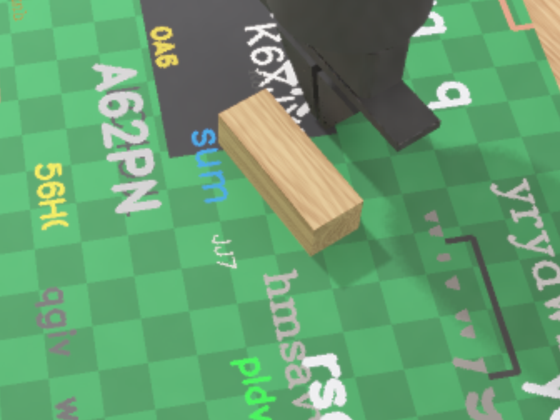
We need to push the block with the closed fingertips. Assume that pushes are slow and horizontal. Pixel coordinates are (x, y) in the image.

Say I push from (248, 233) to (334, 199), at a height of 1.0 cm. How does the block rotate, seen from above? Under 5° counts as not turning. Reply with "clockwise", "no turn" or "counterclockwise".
counterclockwise
